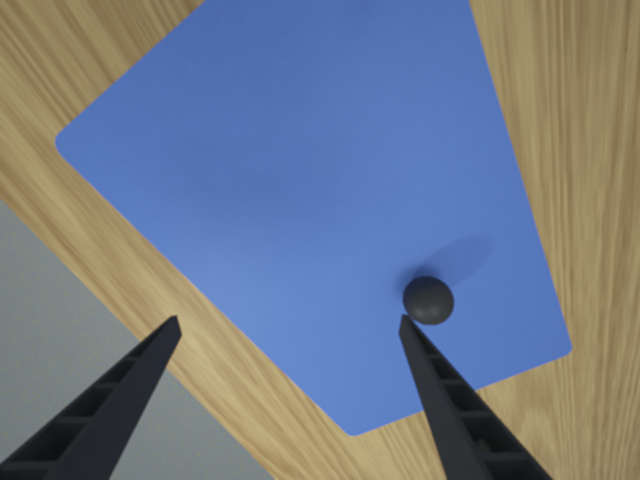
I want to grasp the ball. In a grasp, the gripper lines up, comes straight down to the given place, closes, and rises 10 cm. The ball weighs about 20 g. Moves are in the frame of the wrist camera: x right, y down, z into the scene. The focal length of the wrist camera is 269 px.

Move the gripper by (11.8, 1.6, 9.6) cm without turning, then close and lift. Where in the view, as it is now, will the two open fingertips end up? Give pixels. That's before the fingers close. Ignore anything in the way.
(382, 308) and (506, 307)

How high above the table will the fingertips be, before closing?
2.3 cm

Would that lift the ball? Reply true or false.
true
